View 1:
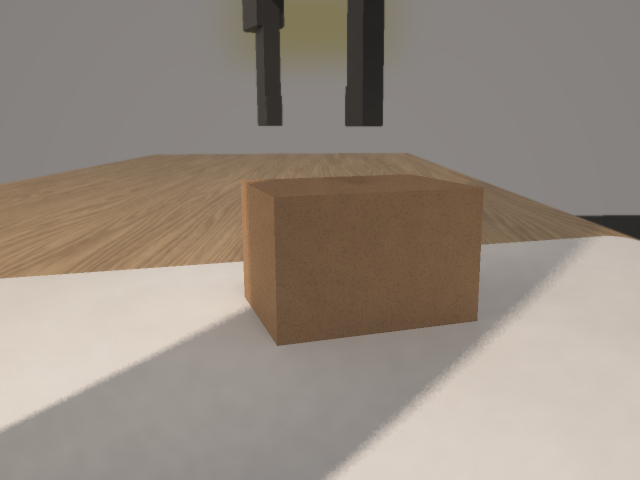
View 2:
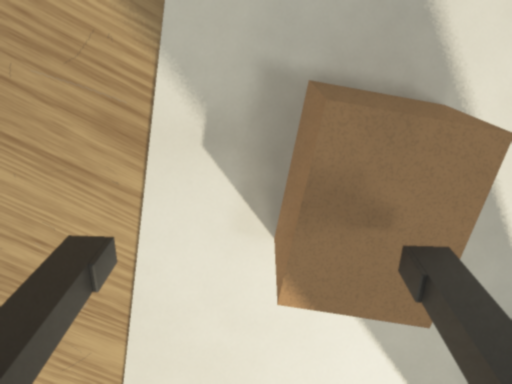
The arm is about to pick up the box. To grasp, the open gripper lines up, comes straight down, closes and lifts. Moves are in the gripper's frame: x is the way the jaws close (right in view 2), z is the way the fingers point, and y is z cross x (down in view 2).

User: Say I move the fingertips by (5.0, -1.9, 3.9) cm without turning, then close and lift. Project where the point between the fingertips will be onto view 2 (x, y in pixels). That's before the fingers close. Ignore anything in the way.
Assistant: (390, 161)

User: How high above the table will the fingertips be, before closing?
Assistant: 3.9 cm

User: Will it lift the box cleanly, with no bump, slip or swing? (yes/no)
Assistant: yes
